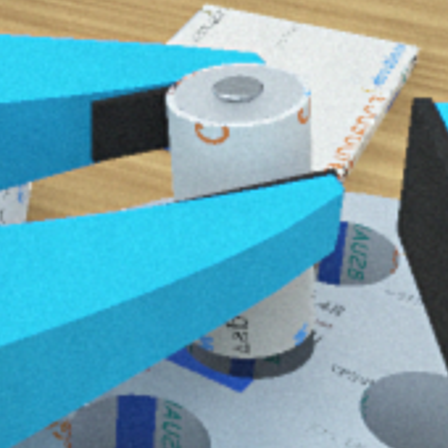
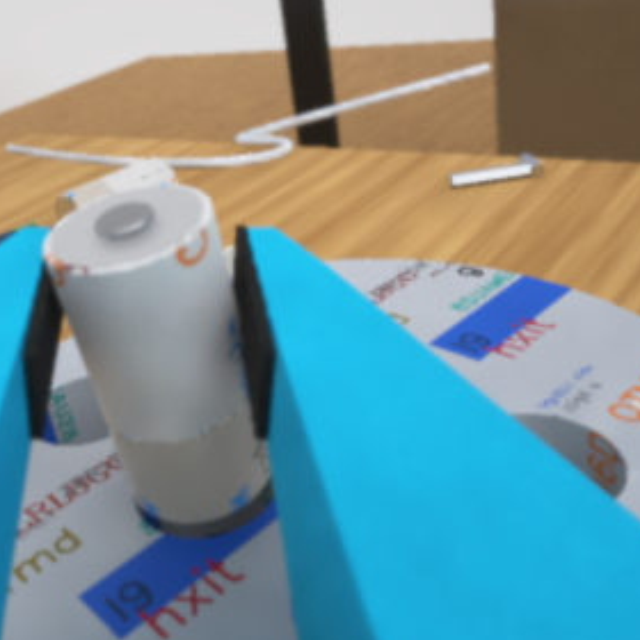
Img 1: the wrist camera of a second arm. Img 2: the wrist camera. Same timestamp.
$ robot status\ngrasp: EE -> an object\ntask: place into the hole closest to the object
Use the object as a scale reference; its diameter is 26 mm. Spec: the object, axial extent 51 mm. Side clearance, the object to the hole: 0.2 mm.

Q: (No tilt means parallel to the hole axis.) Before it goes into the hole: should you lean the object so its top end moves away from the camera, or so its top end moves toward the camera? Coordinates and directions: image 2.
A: away
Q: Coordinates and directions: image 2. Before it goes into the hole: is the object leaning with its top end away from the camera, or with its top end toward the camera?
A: toward
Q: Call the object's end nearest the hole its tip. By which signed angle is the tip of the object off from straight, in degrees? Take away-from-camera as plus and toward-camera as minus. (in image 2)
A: +6°
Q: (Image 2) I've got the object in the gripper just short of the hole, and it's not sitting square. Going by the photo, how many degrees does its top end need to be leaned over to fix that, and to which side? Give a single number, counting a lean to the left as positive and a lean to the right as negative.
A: -4°
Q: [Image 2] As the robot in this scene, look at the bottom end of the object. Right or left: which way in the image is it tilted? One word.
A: right
